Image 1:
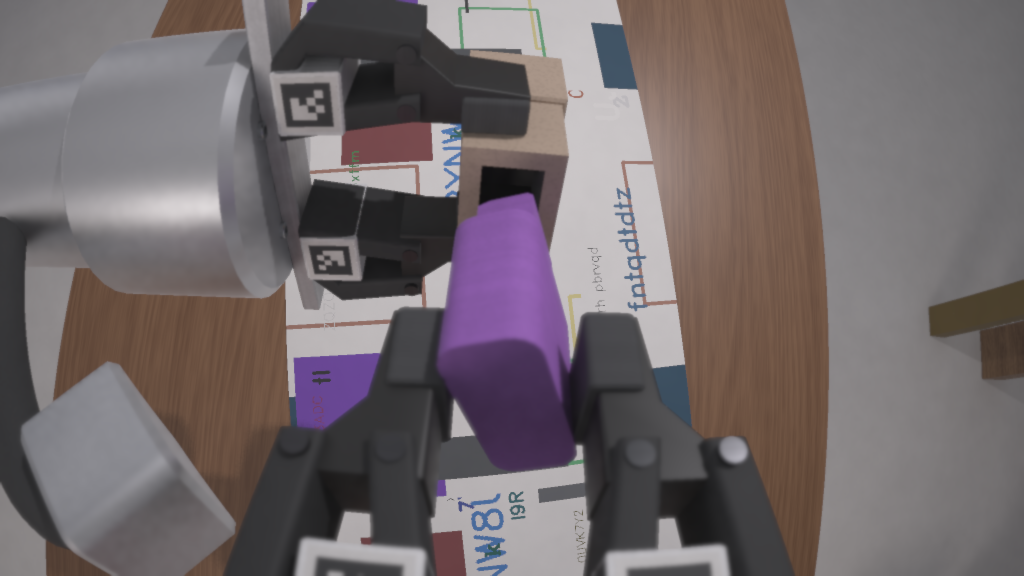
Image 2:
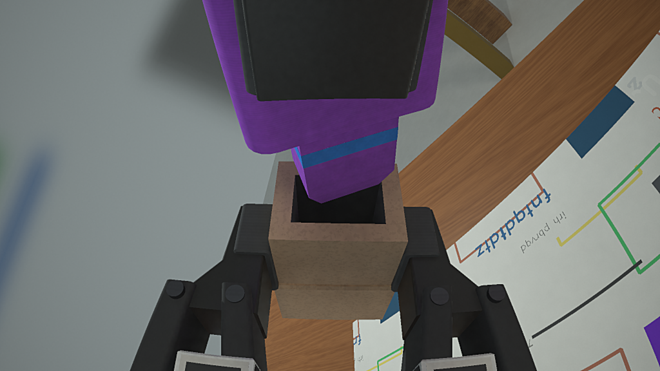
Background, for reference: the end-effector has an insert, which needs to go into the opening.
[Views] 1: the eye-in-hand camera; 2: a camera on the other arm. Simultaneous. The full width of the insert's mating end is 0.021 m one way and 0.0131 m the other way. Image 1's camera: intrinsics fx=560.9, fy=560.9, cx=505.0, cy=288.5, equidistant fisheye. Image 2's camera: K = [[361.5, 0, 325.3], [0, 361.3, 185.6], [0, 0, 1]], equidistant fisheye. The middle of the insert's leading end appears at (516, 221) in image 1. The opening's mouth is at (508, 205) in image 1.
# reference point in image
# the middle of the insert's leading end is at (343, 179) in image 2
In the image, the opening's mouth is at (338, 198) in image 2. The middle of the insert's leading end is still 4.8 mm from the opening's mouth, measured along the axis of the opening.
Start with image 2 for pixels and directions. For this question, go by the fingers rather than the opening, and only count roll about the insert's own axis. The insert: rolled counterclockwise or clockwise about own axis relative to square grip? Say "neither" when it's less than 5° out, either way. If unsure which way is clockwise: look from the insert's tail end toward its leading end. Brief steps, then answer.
Across its leading end, its midline runs from (315, 189) to (370, 171)
Square in the fingers, that would run from (313, 182) to (373, 177)
So it's rolled about 17° counterclockwise
So: counterclockwise
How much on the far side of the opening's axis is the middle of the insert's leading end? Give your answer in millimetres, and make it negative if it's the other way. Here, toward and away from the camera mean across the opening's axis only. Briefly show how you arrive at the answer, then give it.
Image 2: leading end at (343, 179), opening at (338, 198)
Image 1: leading end at (516, 221), opening at (508, 205)
Let g be the gap along the axis, d the offset away from image 2's camera, and s the offset to the right in image 2
s ≈ 1.0 mm
In image 2 it looks 4.7 mm out along the axis: 0.61 g + 0.79 d - 0.01 s = 4.7
In image 1 it looks 2.0 mm across the axis (right is positive): 0.99 d - 0.15 s = 2.0
Solving: g = 4.9 mm, d = 2.2 mm
So: 2.2
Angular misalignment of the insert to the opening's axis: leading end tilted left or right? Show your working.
Leading end at (343, 179)
20 mm back along its center line: (339, 119)
If it were straight, that would be at (347, 118)
The difference has a component of 8.4 px left
At about 4.77 px/mm, that's 8.4 / 4.77 = 1.8 mm
Its tail end leans asin(1.8 / 20) = 5° that way, so its leading end points right
So: right
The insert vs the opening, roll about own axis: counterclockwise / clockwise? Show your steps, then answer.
Across its leading end, its midline runs from (315, 189) to (370, 171)
Matched to the opening, that would run from (313, 181) to (373, 178)
So it's rolled about 20° counterclockwise
So: counterclockwise
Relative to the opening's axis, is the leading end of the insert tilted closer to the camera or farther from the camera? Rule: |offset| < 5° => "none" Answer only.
none
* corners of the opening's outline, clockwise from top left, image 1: (481, 165), (545, 170), (533, 241), (475, 236)
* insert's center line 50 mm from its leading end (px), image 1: (514, 380)
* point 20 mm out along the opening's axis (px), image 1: (508, 260)
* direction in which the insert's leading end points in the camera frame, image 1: [0.02, -0.68, 0.74]
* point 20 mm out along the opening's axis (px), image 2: (341, 141)
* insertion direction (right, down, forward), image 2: [-0.01, 0.64, 0.77]
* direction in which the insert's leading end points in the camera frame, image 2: [0.08, 0.63, 0.78]
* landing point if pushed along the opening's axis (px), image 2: (342, 192)
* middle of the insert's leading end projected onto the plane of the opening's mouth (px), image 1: (516, 209)
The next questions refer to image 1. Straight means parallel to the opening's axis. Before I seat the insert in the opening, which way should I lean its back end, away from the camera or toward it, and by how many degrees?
Away from the camera, by 5 degrees.
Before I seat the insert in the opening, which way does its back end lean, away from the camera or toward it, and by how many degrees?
Toward the camera, by 5 degrees.
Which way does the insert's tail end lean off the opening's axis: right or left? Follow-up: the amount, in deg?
0°
